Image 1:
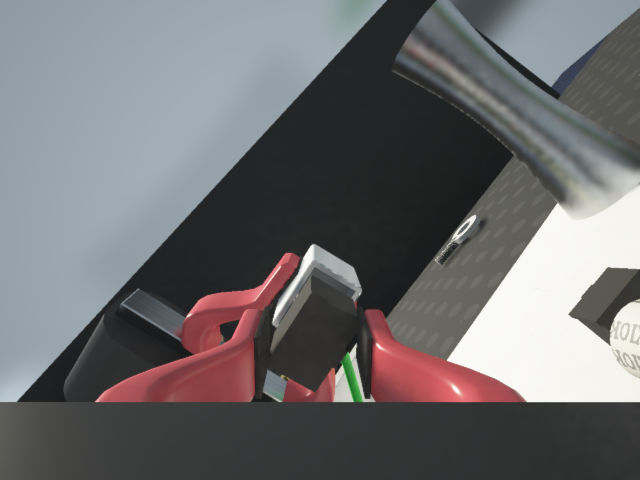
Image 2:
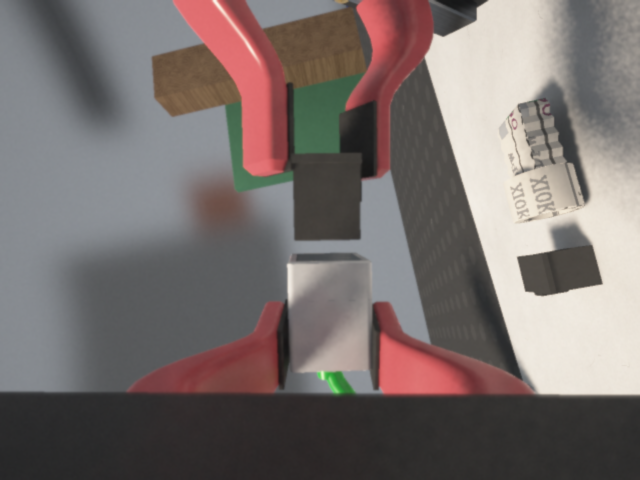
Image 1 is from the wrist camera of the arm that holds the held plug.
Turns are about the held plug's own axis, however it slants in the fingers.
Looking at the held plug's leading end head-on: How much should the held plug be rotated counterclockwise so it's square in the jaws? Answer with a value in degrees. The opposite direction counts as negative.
-31
